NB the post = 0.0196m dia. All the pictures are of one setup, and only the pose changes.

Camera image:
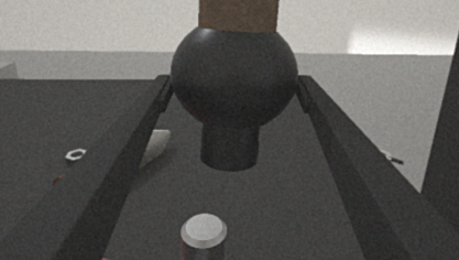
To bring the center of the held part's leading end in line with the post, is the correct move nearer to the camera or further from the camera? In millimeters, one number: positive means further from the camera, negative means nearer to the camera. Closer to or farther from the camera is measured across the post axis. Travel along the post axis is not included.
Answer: -4.2
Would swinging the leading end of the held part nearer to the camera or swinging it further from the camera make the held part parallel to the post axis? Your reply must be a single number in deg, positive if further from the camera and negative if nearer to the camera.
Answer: 6.0
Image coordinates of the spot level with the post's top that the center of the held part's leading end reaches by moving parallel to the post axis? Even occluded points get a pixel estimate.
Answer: [227, 219]
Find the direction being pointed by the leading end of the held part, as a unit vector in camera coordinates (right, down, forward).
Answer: [-0.06, 0.98, 0.20]

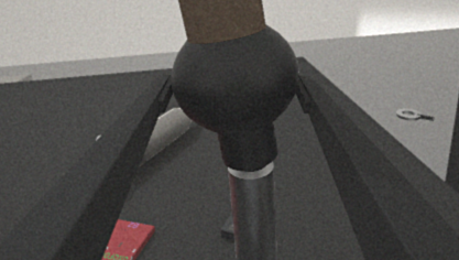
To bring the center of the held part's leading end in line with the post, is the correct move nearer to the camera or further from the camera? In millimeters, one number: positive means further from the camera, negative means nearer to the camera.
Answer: -0.1
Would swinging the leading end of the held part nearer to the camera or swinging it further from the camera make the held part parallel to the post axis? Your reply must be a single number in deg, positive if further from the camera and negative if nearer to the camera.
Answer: 0.4
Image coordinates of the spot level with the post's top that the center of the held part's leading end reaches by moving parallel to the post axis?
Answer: [250, 161]
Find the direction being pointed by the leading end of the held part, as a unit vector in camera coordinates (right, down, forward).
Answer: [0.18, 0.93, 0.31]

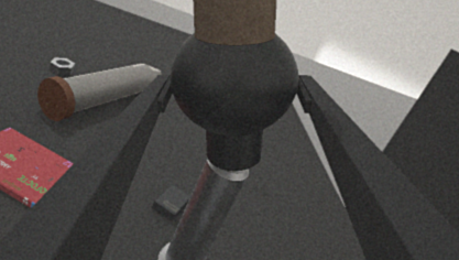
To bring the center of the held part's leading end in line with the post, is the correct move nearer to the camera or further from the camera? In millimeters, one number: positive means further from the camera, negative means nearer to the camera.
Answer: 1.7
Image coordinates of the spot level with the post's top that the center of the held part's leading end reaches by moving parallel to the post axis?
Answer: [229, 163]
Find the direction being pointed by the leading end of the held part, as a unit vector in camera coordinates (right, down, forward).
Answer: [-0.01, 0.93, 0.38]
